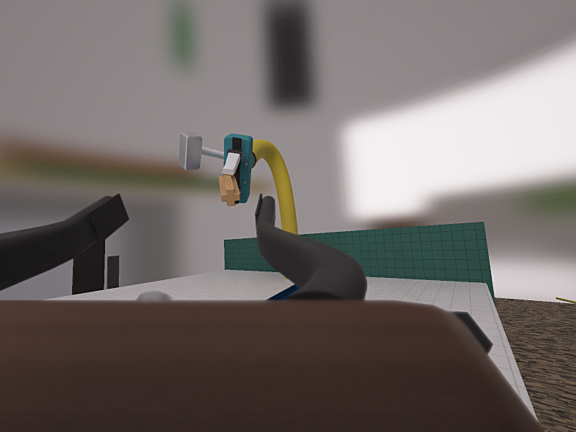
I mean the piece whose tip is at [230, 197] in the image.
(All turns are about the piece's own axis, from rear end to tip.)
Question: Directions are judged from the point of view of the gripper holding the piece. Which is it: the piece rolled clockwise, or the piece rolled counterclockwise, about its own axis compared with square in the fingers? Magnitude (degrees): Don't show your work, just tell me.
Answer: Clockwise, 6 deg

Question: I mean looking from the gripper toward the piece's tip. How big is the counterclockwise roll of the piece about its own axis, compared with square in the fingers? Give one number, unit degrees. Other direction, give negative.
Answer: -6
